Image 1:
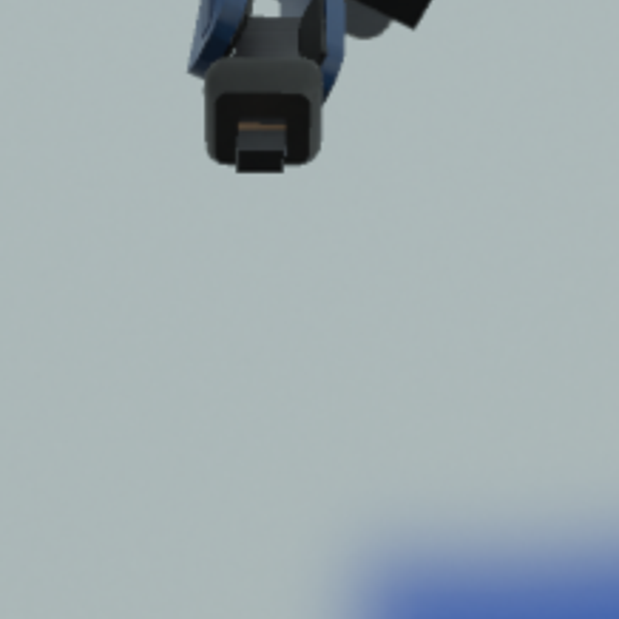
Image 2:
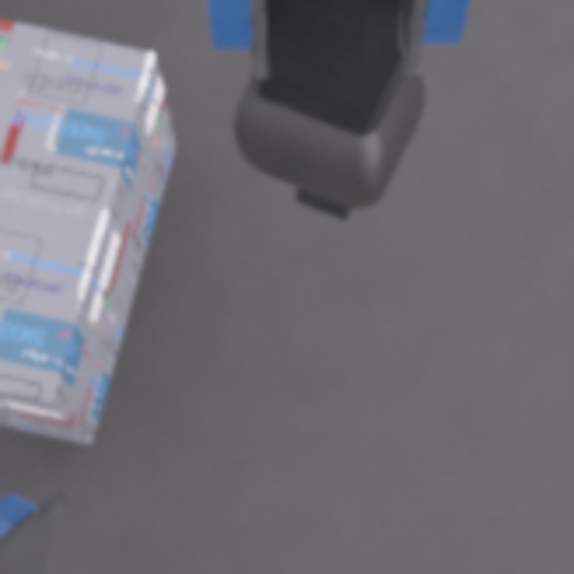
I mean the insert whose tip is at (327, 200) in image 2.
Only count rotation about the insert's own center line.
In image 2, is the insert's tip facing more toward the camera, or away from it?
Away

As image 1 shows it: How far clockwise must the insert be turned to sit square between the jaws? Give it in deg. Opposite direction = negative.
27

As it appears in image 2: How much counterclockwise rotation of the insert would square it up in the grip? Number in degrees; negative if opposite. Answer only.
27
